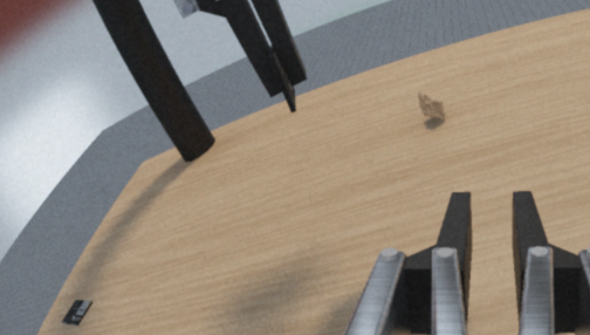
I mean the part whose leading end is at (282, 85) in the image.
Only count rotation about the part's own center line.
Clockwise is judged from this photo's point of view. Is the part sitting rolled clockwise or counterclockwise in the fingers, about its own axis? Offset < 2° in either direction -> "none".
clockwise
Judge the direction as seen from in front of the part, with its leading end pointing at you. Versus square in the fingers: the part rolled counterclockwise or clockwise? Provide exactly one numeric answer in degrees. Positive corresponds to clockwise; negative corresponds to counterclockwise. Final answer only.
3.9
